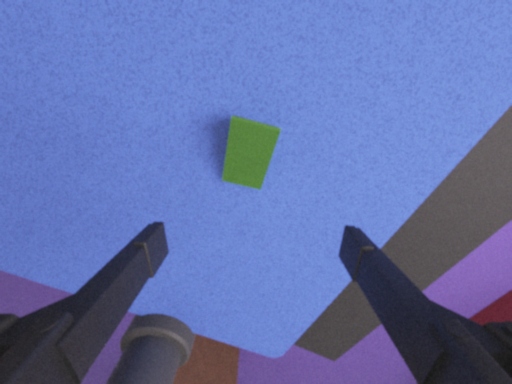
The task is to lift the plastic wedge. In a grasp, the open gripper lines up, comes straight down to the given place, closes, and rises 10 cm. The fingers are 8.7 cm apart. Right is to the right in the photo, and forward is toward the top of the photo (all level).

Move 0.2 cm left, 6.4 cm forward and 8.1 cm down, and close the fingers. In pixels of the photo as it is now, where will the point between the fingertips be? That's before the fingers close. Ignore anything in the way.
(252, 105)

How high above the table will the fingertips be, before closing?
1.4 cm

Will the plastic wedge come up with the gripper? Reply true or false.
false

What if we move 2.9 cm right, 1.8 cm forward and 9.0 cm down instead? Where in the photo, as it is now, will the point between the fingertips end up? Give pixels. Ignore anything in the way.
(288, 161)

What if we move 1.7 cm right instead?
(288, 239)

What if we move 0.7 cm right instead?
(267, 239)

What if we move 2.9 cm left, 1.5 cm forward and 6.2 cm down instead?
(216, 174)

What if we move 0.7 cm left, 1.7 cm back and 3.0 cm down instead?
(244, 233)

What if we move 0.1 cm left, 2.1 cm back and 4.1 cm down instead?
(253, 230)

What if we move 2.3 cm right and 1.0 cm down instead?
(297, 228)

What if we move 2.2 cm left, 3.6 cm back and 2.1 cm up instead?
(207, 331)
